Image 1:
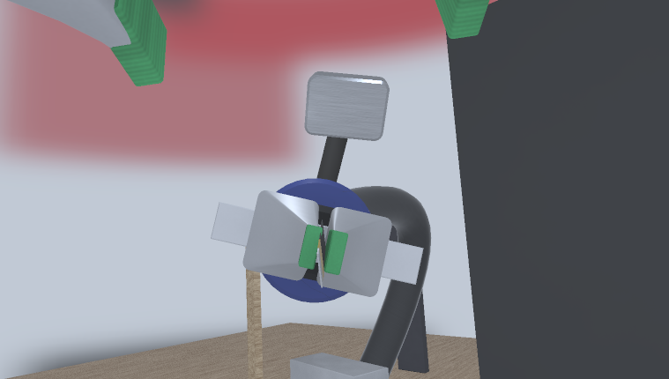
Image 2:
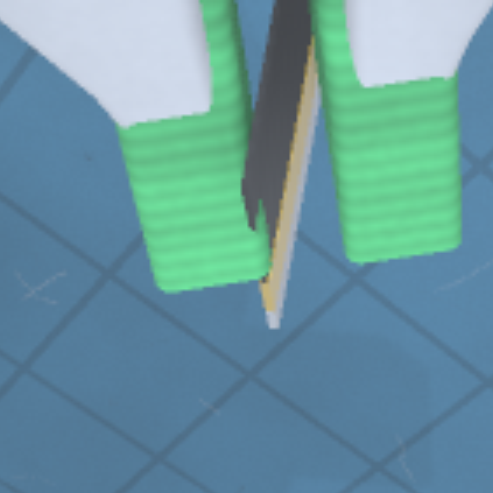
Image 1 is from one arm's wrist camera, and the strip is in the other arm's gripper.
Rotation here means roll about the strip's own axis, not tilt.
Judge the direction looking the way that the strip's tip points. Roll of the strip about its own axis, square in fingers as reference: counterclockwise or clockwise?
Clockwise
